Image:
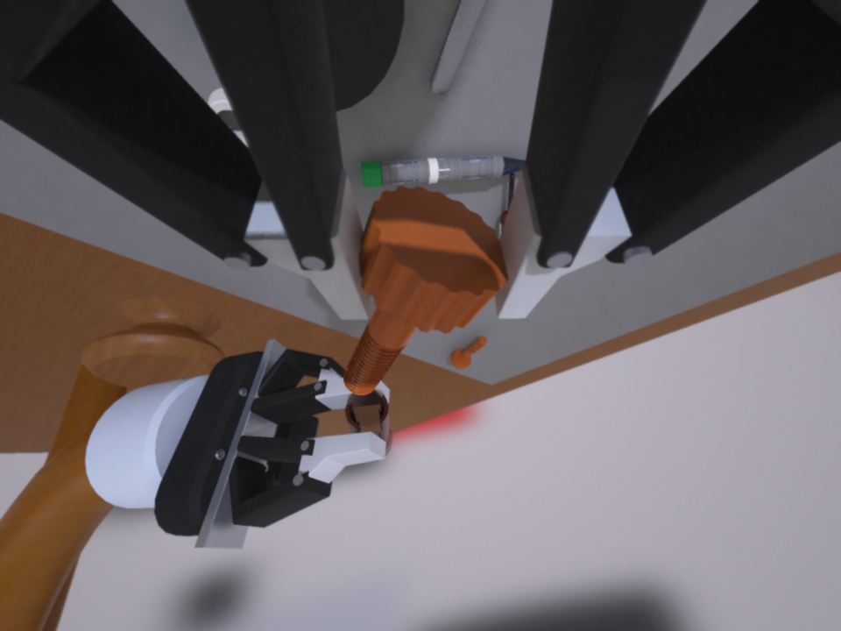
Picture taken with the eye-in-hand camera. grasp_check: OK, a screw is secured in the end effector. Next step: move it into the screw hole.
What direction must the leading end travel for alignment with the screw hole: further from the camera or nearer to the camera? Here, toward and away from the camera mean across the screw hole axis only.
nearer
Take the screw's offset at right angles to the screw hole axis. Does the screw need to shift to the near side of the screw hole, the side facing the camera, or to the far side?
near
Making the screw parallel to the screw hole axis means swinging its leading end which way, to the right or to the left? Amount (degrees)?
19° right
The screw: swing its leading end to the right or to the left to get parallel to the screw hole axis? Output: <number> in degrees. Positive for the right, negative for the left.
19
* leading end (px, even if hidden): x=360, y=379
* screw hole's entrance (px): x=367, y=408
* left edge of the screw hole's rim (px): x=349, y=412
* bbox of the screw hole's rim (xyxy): [348, 391, 384, 426]
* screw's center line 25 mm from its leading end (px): x=376, y=352
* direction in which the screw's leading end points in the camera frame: [-0.39, 0.57, 0.72]
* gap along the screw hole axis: 22 mm
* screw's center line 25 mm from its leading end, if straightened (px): x=354, y=350
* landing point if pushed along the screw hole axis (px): x=364, y=399
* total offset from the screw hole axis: 5 mm
